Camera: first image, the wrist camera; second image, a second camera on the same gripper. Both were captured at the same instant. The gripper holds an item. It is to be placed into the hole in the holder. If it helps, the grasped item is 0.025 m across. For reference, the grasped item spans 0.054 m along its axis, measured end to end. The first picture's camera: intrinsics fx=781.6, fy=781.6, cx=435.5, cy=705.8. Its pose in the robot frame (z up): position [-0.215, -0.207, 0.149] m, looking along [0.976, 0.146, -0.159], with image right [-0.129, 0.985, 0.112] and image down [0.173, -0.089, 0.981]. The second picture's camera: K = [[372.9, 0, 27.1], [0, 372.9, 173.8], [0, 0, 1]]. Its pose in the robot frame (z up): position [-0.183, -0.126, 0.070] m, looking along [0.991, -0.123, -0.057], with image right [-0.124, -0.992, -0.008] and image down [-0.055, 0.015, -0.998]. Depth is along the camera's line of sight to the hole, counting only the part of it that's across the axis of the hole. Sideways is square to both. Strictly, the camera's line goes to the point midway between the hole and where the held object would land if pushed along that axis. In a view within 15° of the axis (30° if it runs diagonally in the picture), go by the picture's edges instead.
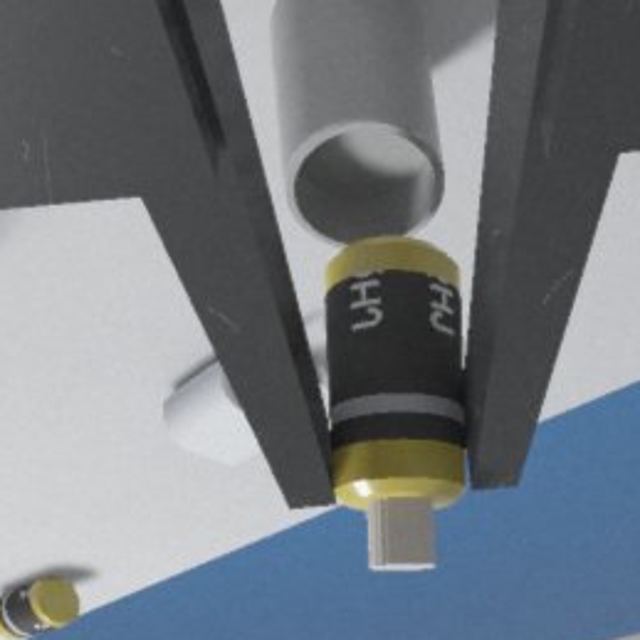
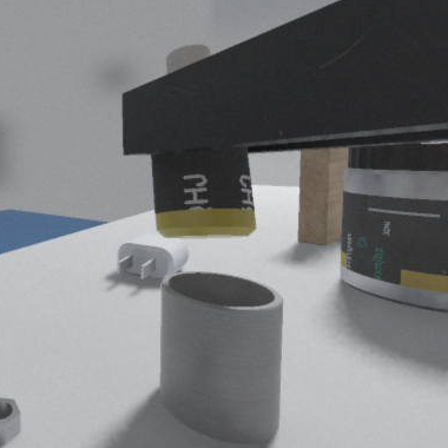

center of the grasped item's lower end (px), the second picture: [204, 237]

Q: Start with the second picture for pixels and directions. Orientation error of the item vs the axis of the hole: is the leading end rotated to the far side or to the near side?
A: near side

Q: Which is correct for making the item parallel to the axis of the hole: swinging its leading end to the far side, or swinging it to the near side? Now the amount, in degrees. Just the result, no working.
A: 14° to the far side
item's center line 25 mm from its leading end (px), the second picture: [196, 149]
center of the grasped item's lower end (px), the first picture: [391, 265]
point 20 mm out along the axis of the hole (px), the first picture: [376, 290]
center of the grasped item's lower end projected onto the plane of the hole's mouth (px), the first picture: [384, 198]

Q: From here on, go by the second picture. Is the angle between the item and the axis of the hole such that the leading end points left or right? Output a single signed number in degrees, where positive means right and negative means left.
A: 6

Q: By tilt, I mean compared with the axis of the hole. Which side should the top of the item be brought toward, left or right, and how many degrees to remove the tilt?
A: Right, 6°
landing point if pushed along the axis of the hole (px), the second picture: [203, 286]
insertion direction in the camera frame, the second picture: [0.01, 1.00, 0.06]
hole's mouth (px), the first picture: [365, 192]
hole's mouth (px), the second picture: [218, 287]
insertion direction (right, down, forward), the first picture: [-0.11, -0.98, 0.16]
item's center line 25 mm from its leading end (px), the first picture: [396, 406]
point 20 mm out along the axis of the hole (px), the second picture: [219, 215]

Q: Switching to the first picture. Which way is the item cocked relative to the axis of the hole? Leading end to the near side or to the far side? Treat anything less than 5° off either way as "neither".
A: near side
